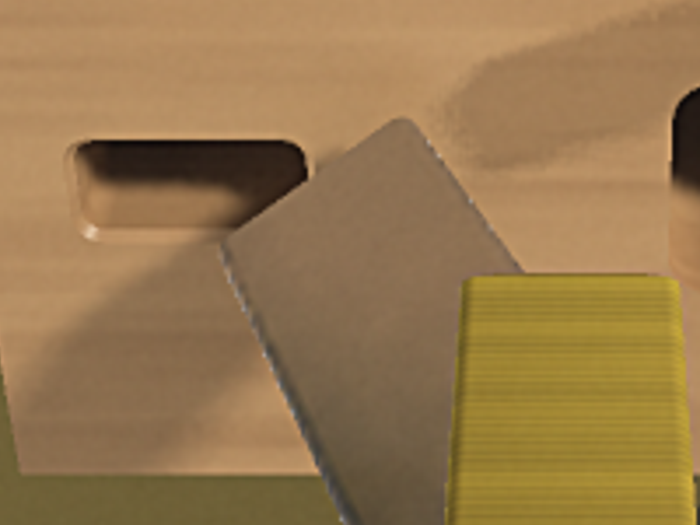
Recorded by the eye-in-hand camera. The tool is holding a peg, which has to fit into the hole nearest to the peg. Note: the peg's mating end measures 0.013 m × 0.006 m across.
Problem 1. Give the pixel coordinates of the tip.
[335, 214]
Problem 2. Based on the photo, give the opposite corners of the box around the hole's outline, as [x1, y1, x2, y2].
[69, 145, 311, 235]
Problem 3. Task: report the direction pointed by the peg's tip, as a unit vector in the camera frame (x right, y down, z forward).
[-0.36, -0.35, 0.87]
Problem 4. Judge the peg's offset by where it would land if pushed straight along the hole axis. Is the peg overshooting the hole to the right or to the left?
right
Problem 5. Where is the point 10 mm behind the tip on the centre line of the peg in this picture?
[387, 300]
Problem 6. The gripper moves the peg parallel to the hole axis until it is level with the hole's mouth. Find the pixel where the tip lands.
[344, 161]
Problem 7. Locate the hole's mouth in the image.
[191, 191]
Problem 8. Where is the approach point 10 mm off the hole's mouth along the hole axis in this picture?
[163, 301]
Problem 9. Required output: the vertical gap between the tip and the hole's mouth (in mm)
5.1
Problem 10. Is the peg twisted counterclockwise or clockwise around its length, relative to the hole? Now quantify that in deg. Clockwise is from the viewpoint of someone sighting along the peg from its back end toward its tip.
28.3 degrees counterclockwise
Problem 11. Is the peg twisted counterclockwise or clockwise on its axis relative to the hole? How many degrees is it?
28.3 degrees counterclockwise
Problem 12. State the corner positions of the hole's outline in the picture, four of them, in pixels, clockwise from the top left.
[69, 145], [304, 145], [311, 235], [82, 235]
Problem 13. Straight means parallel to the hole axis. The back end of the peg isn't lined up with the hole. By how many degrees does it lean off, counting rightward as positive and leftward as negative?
+18.3°
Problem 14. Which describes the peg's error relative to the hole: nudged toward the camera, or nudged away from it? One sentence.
It's nudged toward the camera.
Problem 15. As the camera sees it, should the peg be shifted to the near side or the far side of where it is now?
the far side
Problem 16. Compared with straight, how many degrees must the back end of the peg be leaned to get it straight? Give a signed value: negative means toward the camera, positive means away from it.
+13.8°
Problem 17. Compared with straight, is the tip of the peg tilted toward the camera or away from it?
The tip is tilted 13.8° away from the camera.
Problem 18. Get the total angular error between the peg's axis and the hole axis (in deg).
22.8
